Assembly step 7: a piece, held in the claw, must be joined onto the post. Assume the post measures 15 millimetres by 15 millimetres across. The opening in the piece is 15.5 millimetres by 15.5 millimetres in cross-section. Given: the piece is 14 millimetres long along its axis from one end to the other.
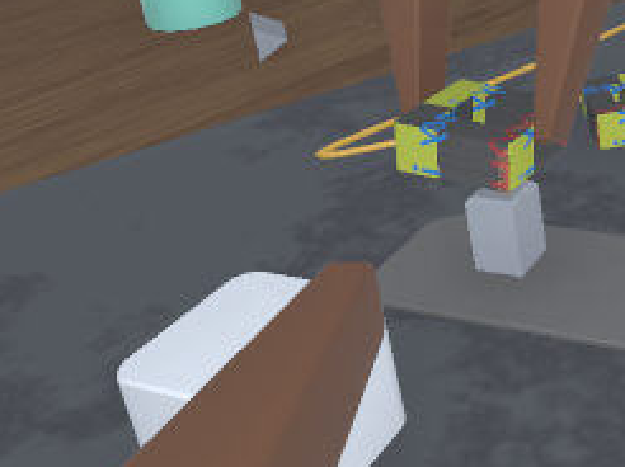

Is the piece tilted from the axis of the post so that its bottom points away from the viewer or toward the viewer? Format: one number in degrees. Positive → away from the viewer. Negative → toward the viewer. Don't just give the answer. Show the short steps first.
If it were straight, the piece would be seen about 64° from end-on
It's seen about 65° from end-on
Its back end leans 65 - 64 = 1° away from the viewer, so its bottom points toward the viewer
Answer: -1

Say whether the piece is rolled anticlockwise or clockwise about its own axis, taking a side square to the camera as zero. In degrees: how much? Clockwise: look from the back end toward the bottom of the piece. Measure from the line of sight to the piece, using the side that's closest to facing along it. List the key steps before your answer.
Across its bottom, its midline runs from (430, 145) to (540, 167)
Square to the camera, that would run from (420, 159) to (546, 153)
So it's rolled about 31° clockwise
Answer: Clockwise, 31°

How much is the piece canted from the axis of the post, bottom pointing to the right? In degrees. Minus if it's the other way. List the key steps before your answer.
Bottom at (484, 156)
10 mm back along its center line: (483, 122)
If it were straight, that would be at (479, 123)
The difference has a component of 4.0 px to the right
At about 3.78 px/mm, that's 4.0 / 3.78 = 1.1 mm
Its back end leans asin(1.1 / 10) = 6° that way, so its bottom points to the left
Answer: -6

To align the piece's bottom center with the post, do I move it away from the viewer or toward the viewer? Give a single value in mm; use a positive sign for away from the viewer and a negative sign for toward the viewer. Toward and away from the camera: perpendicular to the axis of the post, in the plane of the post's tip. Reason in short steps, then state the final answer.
Bottom at (484, 156), post at (500, 188)
Gap along the axis ≈ 10.9 mm
Pushed straight on, it lands at (489, 191)
Its miss has a component of 1.3 px toward the viewer
Scale that way ≈ 1.66 px/mm
Offset = 1.3 / 1.66 = 0.8 mm
Answer: 0.8

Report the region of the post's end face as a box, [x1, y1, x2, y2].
[471, 176, 529, 201]

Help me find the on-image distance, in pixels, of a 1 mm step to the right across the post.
3.6
